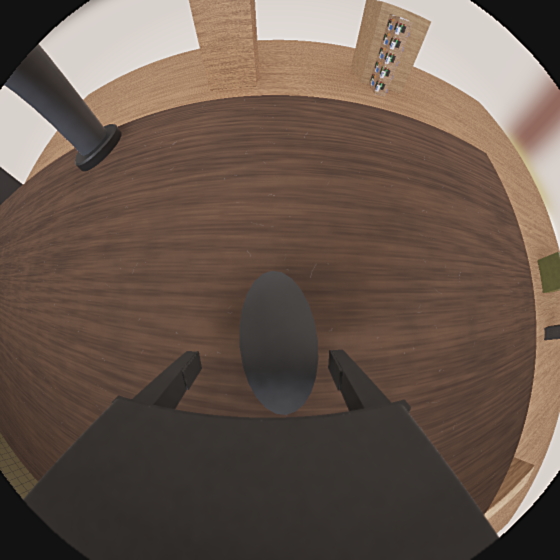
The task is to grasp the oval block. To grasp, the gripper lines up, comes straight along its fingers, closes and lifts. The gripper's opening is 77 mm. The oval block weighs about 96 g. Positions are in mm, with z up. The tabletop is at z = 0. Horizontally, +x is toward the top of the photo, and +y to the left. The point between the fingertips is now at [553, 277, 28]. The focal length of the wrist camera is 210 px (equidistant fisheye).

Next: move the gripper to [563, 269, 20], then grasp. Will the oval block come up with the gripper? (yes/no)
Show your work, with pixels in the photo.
Open fingertips: [216, 344] and [336, 341]
Their height above the table: 20 mm
Way in: clear.
The fingers overlap it by 27 mm from their tips.
Width at the pads: 40 mm
Once gripped, the pads press on it head-on.
Weight: about 96 g
Center of mass: [278, 342]
The pads can hold that.
Answer: yes
